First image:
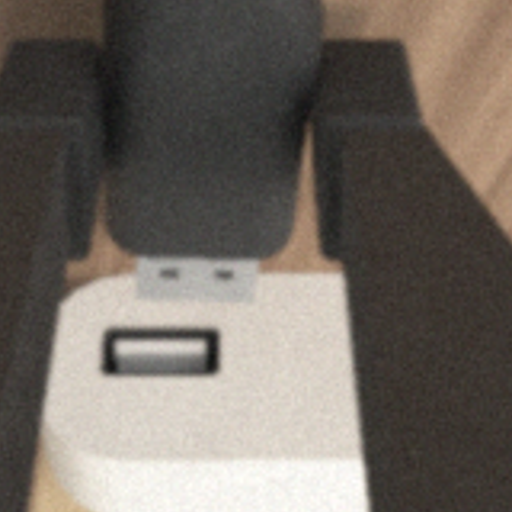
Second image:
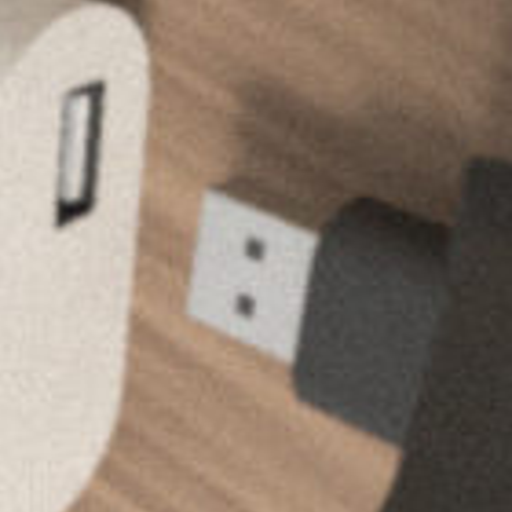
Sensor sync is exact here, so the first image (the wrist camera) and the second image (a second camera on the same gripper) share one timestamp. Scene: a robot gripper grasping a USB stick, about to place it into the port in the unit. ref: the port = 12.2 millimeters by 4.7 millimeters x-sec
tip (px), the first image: (195, 281)
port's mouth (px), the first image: (160, 351)
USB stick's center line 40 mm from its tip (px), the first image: (211, 40)
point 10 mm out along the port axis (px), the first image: (157, 305)
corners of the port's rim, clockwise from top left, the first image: (105, 331), (217, 330), (217, 372), (102, 373)
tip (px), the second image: (210, 243)
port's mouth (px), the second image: (79, 153)
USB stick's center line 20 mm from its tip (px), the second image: (413, 333)
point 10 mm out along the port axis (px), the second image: (174, 189)
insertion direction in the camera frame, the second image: [-0.89, -0.26, 0.37]
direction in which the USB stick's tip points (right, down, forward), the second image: [-0.88, -0.31, 0.35]
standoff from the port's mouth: 13.7 mm
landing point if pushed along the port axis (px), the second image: (80, 193)
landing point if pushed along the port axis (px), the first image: (197, 346)
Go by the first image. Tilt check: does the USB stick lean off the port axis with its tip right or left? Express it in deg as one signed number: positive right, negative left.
-3
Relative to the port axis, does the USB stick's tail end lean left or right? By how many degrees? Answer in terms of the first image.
right, 3°
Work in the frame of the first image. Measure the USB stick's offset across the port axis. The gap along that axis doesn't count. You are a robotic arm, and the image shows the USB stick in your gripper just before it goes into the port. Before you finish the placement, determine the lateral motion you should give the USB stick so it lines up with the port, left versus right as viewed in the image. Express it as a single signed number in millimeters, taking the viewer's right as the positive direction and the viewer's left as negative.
-4.0 mm
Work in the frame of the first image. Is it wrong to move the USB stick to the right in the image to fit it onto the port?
Yes
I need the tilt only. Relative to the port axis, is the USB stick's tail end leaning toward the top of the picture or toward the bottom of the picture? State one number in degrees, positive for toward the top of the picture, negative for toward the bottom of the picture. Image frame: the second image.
-3
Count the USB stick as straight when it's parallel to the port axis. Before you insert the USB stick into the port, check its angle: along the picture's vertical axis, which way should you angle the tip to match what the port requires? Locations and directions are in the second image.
Down
